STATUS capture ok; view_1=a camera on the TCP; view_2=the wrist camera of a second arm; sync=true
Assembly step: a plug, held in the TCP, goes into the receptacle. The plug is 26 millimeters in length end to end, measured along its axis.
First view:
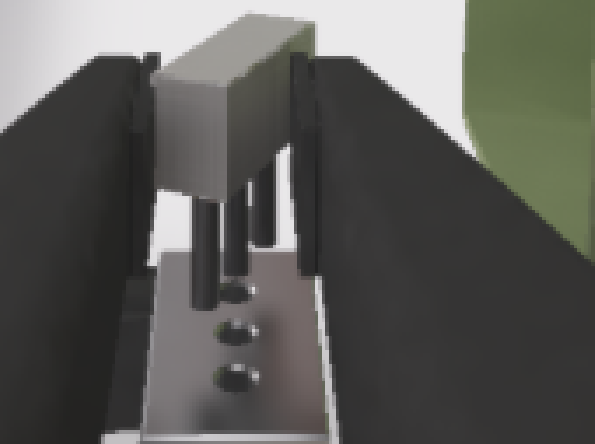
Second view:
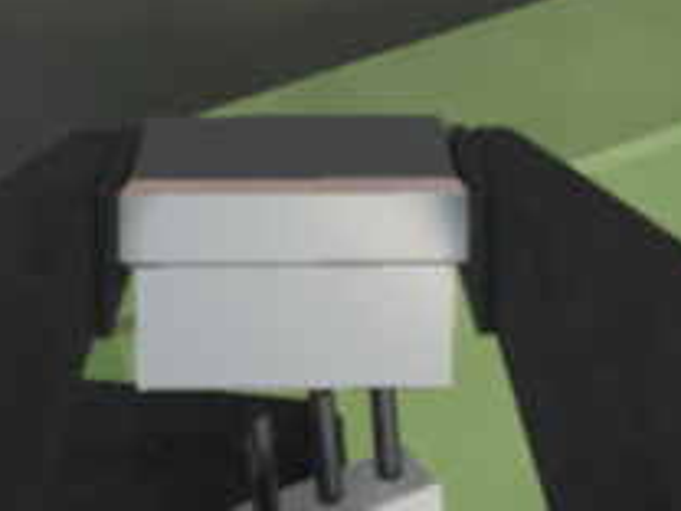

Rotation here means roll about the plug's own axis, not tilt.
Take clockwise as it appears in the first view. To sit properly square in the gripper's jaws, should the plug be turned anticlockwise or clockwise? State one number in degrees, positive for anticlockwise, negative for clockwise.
24.7
